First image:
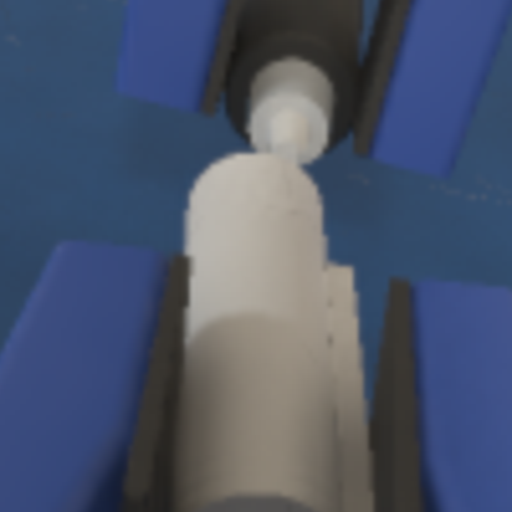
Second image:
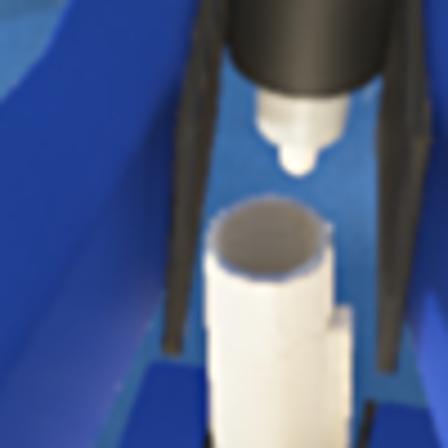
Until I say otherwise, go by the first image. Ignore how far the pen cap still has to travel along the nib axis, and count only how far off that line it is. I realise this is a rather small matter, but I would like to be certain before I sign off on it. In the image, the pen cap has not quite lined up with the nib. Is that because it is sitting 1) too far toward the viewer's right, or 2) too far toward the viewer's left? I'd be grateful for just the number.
2
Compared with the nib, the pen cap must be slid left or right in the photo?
Right
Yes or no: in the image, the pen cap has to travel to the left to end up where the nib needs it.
No
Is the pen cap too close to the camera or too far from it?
Too far
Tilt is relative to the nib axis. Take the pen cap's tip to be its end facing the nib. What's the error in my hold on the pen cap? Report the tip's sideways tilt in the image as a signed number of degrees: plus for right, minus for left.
-3°
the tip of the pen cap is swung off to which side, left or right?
left
